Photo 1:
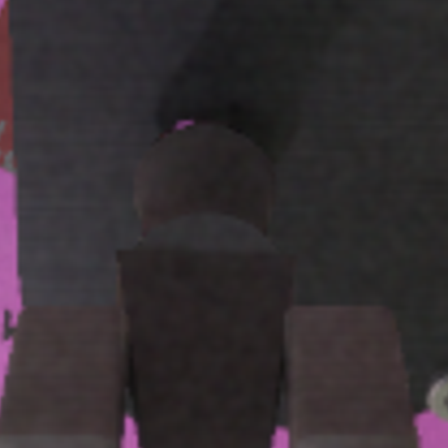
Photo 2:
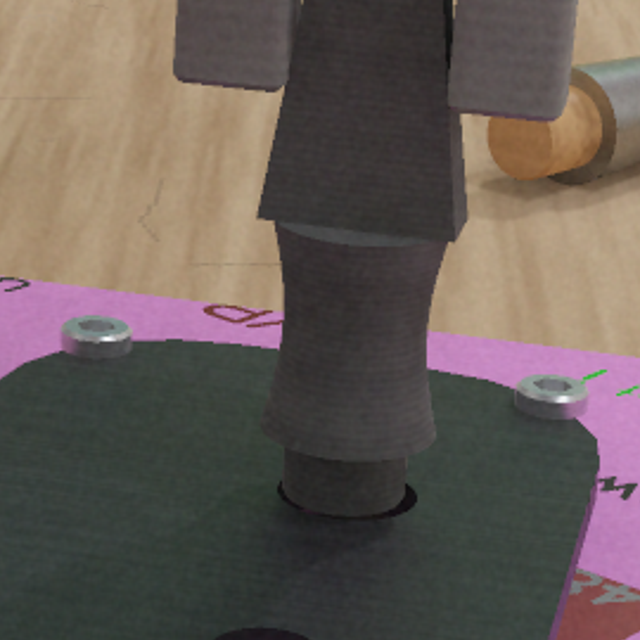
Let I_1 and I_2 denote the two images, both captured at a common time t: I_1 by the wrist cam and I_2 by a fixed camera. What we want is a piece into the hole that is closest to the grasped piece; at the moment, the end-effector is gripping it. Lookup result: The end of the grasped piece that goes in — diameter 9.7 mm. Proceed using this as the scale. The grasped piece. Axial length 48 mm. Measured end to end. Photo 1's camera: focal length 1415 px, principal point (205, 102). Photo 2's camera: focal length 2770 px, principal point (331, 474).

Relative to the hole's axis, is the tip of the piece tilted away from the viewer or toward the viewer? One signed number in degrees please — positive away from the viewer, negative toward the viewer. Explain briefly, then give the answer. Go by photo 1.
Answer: If it were straight, the piece would be seen about 27° from end-on
It's seen about 27° from end-on
Its rear end leans 27 - 27 = 0°
So: 0

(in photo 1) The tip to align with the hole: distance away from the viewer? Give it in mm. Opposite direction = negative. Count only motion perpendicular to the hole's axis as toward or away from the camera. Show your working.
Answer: Photo 1: tip at (205, 164), hole at (202, 169)
Photo 2: tip at (343, 493), hole at (347, 493)
Let g be the gap along the axis, d the offset away from photo 1's camera, and s the offset to the right in photo 1
s ≈ 0.3 mm
In photo 1 it looks -0.4 mm out along the axis: 0.45 g + 0.89 d = -0.4
In photo 2 it looks 0.0 mm out along the axis: 0.93 g + 0.38 d + 0.05 s = 0.0
Solving: g = 0.2 mm, d = -0.6 mm
So: 0.6

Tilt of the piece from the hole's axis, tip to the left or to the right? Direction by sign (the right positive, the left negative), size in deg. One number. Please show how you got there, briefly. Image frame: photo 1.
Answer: Tip at (205, 164)
30 mm back along its center line: (205, 335)
If it were straight, that would be at (204, 335)
The difference has a component of 1.0 px to the right
At about 12.63 px/mm, that's 1.0 / 12.63 = 0.1 mm
Its rear end leans asin(0.1 / 30) = 0° that way
So: 0

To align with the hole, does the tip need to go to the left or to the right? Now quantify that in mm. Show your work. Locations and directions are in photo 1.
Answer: Tip at (205, 164), hole at (202, 169)
Gap along the axis ≈ 0.2 mm
Pushed straight in, it lands at (205, 164)
Its miss has a component of 2.6 px to the right
Scale that way ≈ 10.13 px/mm
Offset = 2.6 / 10.13 = 0.3 mm
So: 0.3 mm left

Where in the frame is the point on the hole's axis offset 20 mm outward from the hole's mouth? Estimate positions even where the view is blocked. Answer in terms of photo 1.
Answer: (201, 274)

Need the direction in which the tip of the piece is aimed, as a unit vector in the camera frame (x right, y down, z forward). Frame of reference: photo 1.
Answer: [0.00, -0.41, 0.91]

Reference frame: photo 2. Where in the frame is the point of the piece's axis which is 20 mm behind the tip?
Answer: (360, 249)

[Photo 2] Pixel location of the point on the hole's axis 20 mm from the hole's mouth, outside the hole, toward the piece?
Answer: (365, 250)

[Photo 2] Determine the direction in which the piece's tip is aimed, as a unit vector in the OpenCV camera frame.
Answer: [-0.07, 0.93, 0.37]

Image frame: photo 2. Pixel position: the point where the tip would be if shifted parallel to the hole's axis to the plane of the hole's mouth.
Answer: (342, 495)
